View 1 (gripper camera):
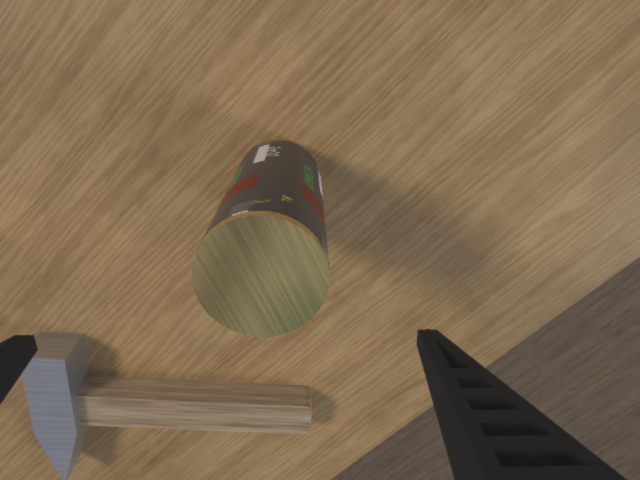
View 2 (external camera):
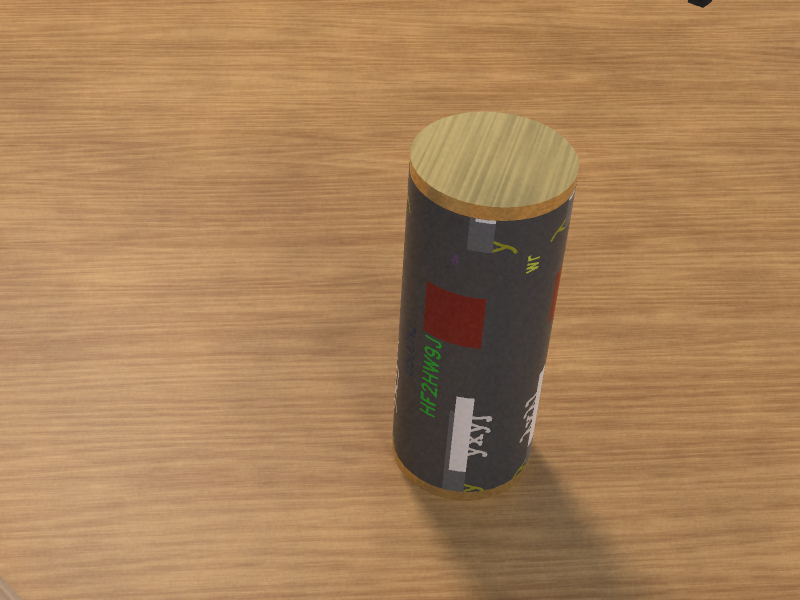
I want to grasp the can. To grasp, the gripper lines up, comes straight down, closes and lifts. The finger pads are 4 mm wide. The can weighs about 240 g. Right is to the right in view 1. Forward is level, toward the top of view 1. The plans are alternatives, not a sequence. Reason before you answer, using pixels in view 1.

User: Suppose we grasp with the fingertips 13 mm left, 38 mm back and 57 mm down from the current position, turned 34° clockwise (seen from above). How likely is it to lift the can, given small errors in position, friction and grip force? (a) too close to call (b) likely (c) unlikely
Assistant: Open fingertips: [110, 275] and [325, 387]
Their height above the table: 141 mm
Way in: clear.
Between the pads: nothing. They close 7 mm short of it.
Answer: c

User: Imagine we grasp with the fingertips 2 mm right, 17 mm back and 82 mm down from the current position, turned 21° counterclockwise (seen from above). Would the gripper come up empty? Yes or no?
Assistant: Open fingertips: [163, 295] and [371, 220]
Their height above the table: 116 mm
Way in: clear.
The fingers overlap it by 18 mm from their tips.
Width at the pads: 52 mm
Once gripped, the pads press on it head-on.
Weight: about 240 g
Center of mass: [272, 217], 1 mm horizontally from the middle of where it's gripped
The pads can hold that.
Answer: No

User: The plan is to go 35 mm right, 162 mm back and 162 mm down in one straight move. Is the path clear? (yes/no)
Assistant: Path of the gripper's tip: [228, 339] to [331, 395]
Height above the table: 198 mm to 35 mm
Nothing is in the way.
Answer: yes

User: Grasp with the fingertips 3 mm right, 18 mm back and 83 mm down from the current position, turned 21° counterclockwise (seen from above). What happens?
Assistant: Open fingertips: [167, 295] and [374, 221]
Their height above the table: 115 mm
Way in: clear.
The fingers overlap it by 19 mm from their tips.
Width at the pads: 52 mm
Once gripped, the pads press on it head-on.
Weight: about 240 g
Center of mass: [272, 217], 1 mm horizontally from the middle of where it's gripped
The pads can hold that.
Answer: It's held firmly, and lifts cleanly.

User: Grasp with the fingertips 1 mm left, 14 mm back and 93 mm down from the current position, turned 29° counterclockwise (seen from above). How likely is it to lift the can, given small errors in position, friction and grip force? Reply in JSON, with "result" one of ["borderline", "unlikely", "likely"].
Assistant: Open fingertips: [171, 286] and [357, 188]
Their height above the table: 104 mm
Way in: clear.
The fingers overlap it by 30 mm from their tips.
Width at the pads: 52 mm
Once gripped, the pads press on it head-on.
Weight: about 240 g
Center of mass: [272, 217], 5 mm horizontally from the middle of where it's gripped
The pads can hold that.
Answer: {"result": "likely"}
